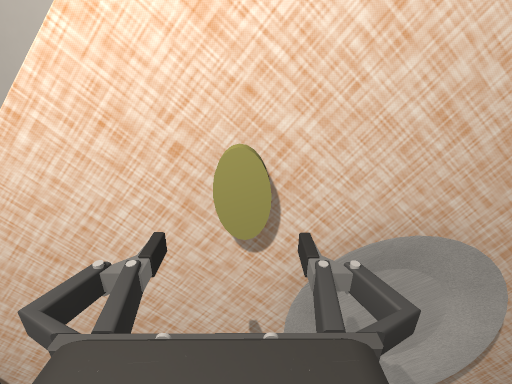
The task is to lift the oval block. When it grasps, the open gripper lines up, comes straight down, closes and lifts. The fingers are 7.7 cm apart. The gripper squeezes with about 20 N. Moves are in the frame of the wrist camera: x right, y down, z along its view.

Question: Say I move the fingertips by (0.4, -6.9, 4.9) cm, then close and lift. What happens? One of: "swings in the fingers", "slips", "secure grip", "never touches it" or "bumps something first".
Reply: slips

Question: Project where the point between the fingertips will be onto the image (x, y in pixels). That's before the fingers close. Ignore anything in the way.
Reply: (244, 141)

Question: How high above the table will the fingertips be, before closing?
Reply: 0.6 cm

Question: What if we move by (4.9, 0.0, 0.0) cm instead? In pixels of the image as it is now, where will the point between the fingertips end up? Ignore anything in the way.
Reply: (315, 242)

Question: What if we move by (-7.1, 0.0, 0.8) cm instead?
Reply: (118, 239)
